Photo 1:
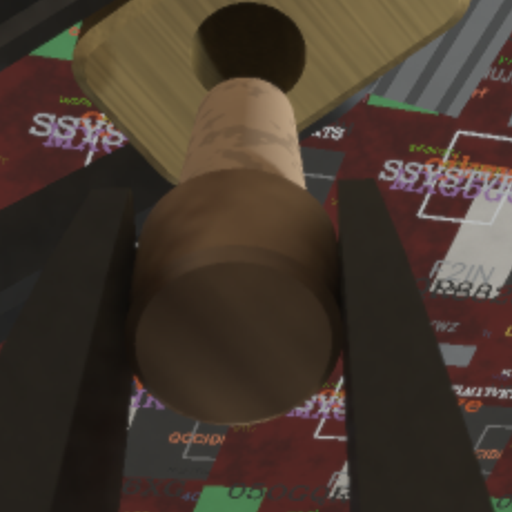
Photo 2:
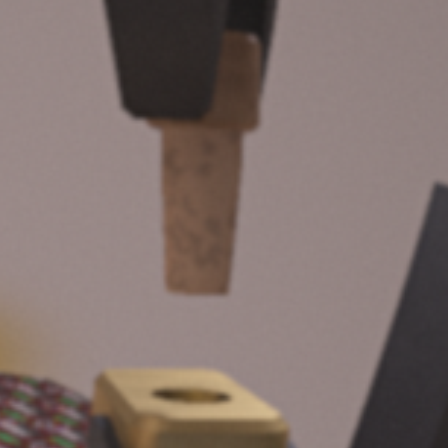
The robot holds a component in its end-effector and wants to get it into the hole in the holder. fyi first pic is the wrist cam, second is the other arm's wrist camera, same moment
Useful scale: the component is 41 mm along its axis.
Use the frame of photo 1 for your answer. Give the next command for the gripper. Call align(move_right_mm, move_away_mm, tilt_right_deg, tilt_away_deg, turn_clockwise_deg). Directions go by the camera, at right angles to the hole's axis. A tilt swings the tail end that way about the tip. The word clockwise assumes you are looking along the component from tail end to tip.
align(0.0, 0.0, 0, 0, 0)
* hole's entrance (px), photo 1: [248, 54]
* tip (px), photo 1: [245, 121]
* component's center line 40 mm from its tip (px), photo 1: [234, 336]
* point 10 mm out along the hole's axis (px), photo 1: [246, 92]
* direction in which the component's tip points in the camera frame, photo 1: [-0.12, -0.40, 0.91]
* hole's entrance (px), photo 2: [191, 395]
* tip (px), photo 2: [197, 292]
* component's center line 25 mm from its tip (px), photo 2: [202, 137]
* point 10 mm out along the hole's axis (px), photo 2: [195, 335]
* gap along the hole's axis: 16.9 mm
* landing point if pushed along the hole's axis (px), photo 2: [191, 395]
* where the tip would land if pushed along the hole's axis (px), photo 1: [248, 54]
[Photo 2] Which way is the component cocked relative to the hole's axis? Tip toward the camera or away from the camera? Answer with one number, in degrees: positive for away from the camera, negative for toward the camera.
0
